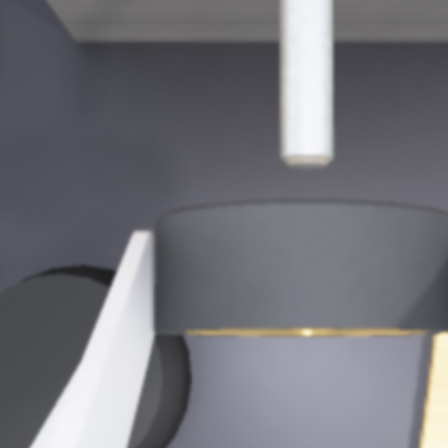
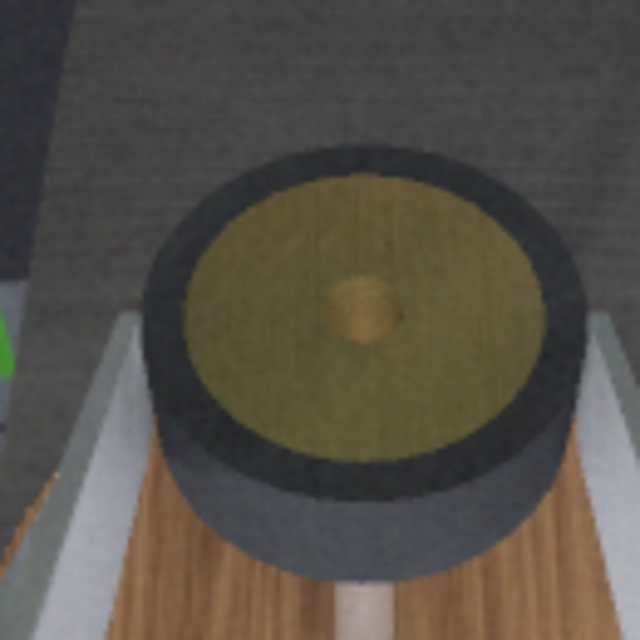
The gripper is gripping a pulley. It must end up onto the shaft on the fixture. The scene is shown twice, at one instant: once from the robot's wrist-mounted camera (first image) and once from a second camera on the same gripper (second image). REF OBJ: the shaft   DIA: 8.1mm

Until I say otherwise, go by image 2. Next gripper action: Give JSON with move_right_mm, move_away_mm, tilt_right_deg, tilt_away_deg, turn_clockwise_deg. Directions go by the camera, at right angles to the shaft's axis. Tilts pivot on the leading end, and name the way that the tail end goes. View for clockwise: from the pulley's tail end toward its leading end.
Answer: {"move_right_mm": 0.0, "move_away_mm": -0.1, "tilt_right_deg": 0, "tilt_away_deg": 0, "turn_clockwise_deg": 0}
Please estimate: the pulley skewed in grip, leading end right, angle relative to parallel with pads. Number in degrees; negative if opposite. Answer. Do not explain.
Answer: 0
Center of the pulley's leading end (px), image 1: x=307, y=219
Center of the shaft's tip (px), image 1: x=307, y=165
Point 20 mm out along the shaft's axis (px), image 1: x=307, y=295
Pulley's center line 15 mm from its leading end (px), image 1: x=307, y=317
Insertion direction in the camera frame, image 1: [0.00, -1.00, 0.08]
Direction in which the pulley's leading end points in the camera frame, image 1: [0.00, -1.00, 0.08]
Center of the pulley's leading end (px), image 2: x=364, y=403
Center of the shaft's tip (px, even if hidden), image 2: x=364, y=444
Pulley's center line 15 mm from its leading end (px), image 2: x=364, y=322
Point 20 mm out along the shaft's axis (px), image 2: x=364, y=342
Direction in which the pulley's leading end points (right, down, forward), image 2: [0.00, 0.58, 0.82]
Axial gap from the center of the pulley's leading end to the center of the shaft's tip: 8 mm
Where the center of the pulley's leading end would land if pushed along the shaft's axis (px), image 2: x=364, y=444
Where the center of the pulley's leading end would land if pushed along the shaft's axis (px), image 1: x=307, y=166
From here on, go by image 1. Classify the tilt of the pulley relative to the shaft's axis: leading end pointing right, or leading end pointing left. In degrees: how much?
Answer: 0°
